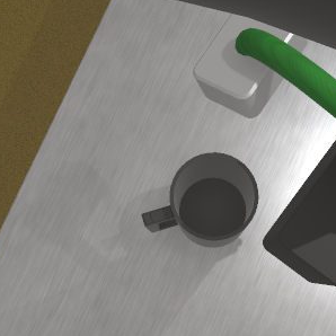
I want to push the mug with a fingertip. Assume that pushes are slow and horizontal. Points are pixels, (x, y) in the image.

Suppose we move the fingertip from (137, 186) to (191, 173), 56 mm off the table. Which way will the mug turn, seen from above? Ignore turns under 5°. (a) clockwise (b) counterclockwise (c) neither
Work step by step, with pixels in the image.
In the image, it goes mostly right.
The center of mass is at (207, 207).
The push's line passes above the center of mass.
Pushing right, above the center of mass, turns it clockwise.
Answer: a
